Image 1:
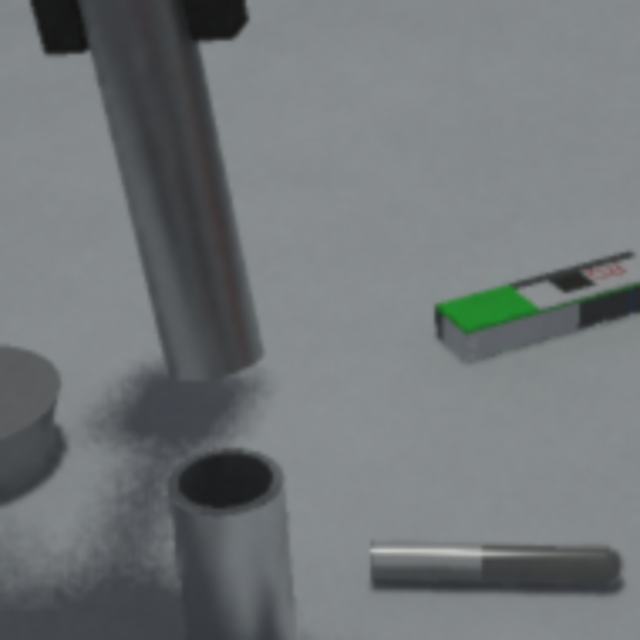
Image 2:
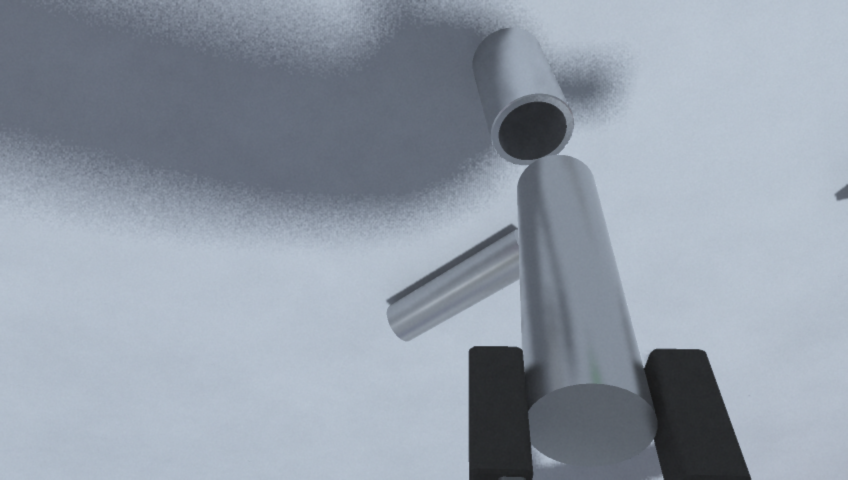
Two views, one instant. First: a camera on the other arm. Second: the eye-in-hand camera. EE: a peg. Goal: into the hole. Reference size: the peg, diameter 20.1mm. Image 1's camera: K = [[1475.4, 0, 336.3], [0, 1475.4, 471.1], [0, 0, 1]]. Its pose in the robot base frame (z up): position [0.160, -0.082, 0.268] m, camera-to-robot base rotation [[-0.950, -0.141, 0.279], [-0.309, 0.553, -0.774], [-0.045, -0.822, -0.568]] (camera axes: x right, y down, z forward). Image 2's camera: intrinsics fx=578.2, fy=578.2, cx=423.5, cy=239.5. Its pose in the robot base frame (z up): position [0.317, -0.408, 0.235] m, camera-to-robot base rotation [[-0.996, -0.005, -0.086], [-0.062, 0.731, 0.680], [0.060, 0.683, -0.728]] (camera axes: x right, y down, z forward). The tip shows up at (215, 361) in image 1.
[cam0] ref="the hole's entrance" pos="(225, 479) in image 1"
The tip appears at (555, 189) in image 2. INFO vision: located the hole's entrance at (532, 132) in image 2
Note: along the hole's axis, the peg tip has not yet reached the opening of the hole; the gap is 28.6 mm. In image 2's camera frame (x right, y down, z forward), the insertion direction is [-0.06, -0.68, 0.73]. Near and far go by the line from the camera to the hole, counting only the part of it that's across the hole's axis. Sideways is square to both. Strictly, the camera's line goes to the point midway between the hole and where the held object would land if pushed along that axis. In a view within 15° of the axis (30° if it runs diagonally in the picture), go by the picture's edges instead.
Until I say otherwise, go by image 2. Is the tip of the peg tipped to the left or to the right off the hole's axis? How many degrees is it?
6° right

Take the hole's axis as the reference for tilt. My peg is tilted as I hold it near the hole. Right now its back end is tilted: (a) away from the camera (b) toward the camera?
b

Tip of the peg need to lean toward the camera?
Yes

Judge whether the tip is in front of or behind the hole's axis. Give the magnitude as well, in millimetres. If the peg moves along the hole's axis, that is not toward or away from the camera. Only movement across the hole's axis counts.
0.6 mm in front
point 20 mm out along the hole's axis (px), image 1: (216, 399)
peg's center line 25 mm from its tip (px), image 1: (188, 242)
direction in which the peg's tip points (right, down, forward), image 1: [0.18, 0.90, 0.40]
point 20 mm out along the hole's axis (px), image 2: (547, 172)
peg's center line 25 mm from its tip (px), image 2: (563, 244)
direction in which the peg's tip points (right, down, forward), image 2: [0.12, -0.57, 0.82]
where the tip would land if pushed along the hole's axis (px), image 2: (533, 129)
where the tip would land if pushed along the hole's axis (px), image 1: (228, 478)
